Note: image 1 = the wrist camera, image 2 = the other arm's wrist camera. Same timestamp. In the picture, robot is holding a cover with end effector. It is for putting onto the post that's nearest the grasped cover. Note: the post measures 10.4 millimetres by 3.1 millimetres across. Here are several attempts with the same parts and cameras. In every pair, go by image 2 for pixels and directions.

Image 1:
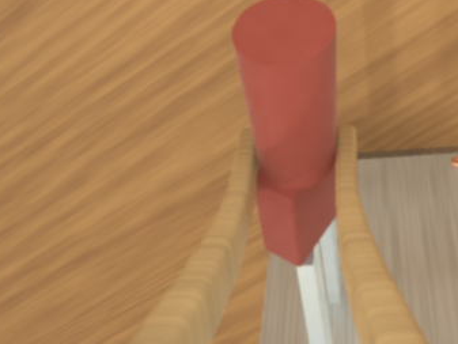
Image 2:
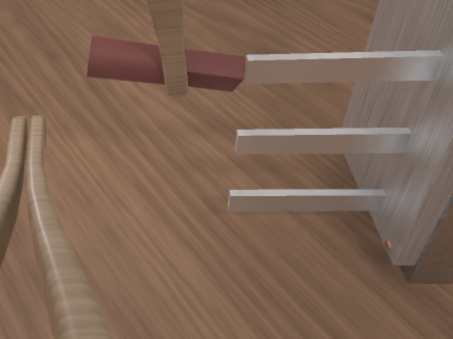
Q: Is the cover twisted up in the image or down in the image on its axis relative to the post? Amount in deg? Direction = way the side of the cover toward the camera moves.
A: 32 degrees down
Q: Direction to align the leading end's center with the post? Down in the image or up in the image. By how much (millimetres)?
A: 1.8 mm up
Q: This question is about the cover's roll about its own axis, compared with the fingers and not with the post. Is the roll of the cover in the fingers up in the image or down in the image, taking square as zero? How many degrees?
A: 32 degrees down
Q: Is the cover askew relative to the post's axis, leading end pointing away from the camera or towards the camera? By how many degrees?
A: 3 degrees away

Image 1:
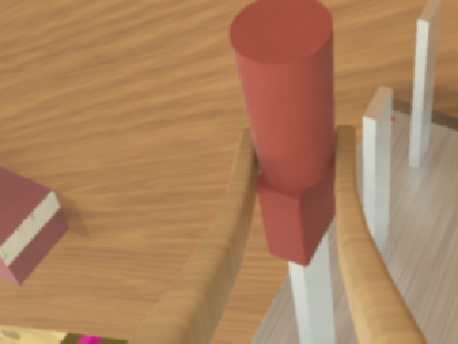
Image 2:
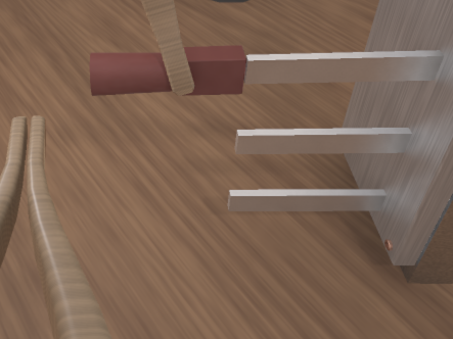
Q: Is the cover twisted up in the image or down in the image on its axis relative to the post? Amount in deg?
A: 0 degrees
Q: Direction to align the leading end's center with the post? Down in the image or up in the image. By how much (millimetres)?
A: 0.0 mm
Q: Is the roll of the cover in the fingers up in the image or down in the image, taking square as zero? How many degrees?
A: 25 degrees down
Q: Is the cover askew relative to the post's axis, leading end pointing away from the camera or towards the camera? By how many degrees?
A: 0 degrees

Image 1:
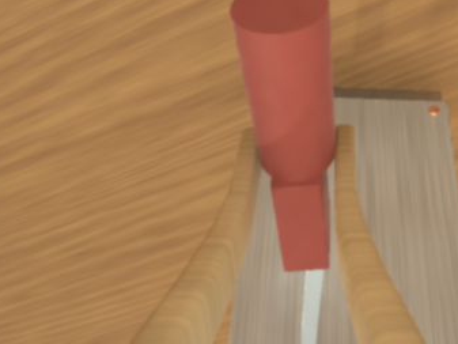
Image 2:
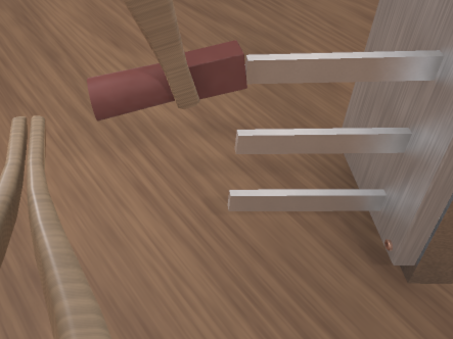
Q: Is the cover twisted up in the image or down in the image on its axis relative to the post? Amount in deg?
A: 0 degrees
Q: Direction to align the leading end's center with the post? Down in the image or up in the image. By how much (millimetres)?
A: 1.9 mm down
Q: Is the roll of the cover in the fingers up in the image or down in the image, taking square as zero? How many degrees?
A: 0 degrees

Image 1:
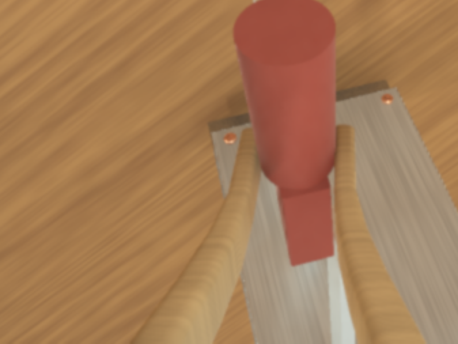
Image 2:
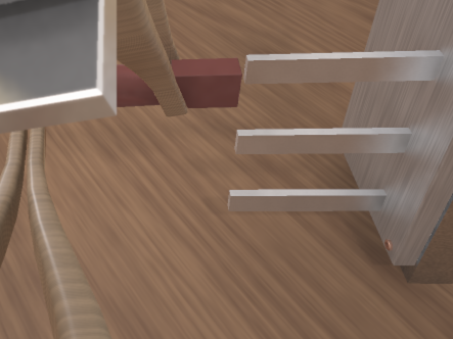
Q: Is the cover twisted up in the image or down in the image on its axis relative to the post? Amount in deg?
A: 4 degrees down
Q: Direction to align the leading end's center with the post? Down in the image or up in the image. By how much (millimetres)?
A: 4.4 mm up
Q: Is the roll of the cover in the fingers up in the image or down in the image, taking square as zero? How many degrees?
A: 13 degrees up
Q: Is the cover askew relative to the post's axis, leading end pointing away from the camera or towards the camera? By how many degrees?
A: 0 degrees
